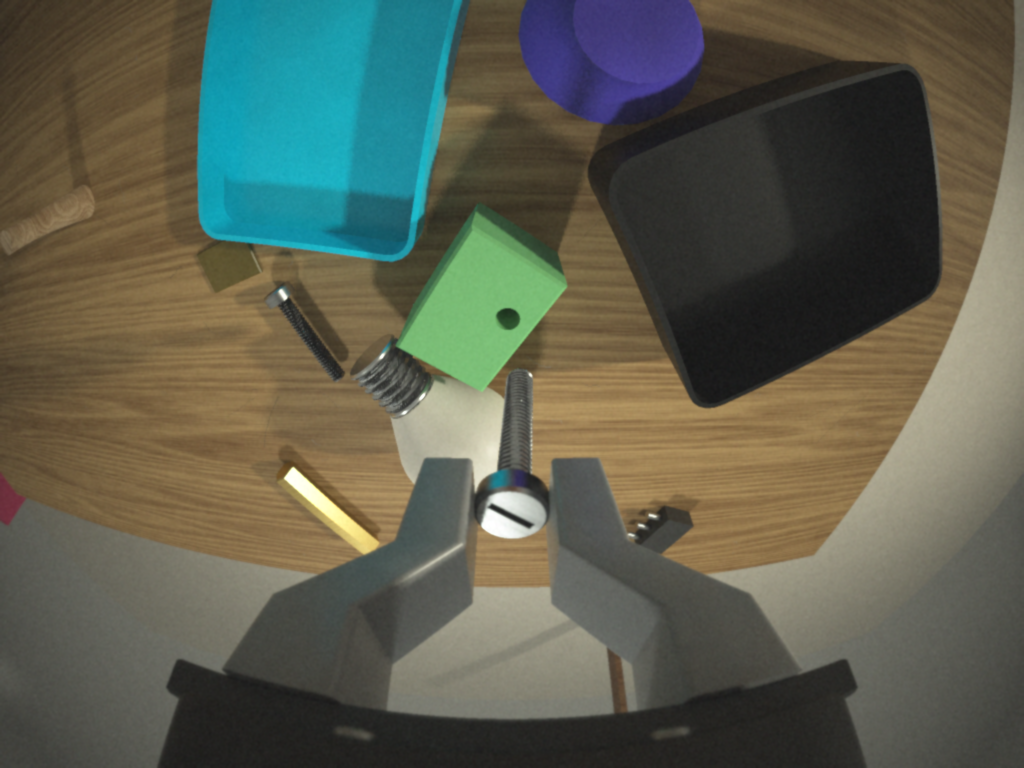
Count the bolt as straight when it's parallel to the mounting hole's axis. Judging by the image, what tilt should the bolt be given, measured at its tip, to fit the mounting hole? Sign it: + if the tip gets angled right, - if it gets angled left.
-3°
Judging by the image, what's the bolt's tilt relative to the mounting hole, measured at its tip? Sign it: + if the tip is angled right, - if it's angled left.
3°
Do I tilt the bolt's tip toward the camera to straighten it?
Yes.
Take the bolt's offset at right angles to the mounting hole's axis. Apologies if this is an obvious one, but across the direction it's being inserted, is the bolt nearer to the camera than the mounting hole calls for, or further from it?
further
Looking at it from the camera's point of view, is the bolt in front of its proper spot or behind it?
behind
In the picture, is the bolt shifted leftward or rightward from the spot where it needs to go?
It's shifted rightward.
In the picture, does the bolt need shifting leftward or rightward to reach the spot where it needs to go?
It needs shifting leftward.
